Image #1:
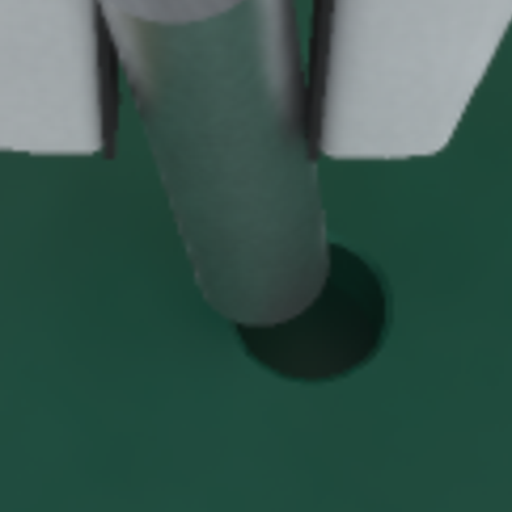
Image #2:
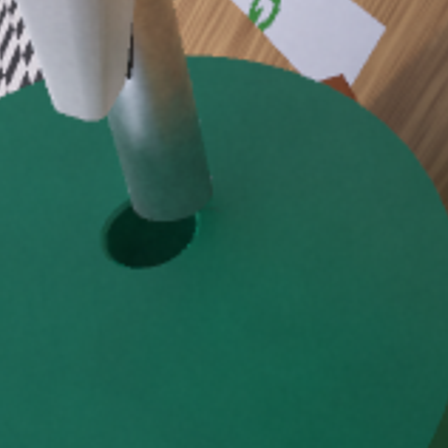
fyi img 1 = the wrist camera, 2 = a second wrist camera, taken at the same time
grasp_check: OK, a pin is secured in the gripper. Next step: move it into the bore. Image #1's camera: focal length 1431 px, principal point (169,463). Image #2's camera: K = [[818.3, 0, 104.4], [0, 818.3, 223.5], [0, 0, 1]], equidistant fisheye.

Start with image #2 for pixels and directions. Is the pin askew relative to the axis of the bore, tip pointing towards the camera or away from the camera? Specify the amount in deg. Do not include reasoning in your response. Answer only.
towards, 6 degrees
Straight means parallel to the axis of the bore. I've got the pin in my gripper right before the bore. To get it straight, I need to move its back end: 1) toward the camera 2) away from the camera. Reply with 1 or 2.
1
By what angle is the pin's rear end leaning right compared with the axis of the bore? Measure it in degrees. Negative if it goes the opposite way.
6
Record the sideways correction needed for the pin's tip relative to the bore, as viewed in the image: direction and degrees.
Right, 6°
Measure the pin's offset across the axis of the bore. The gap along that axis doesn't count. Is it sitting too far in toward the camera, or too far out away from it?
Too far out away from it
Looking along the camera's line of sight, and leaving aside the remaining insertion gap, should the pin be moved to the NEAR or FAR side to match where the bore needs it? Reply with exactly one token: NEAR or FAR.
NEAR
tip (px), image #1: (262,264)
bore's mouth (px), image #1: (309,305)
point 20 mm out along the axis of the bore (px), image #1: (334,182)
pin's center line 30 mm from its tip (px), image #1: (206,31)
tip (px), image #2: (172,194)
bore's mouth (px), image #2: (149,228)
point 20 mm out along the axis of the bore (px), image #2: (95,104)
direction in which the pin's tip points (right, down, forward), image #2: [0.24, 0.76, 0.61]
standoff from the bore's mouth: 2.3 mm
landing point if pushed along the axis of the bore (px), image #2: (176,207)
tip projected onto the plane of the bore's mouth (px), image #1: (260,276)
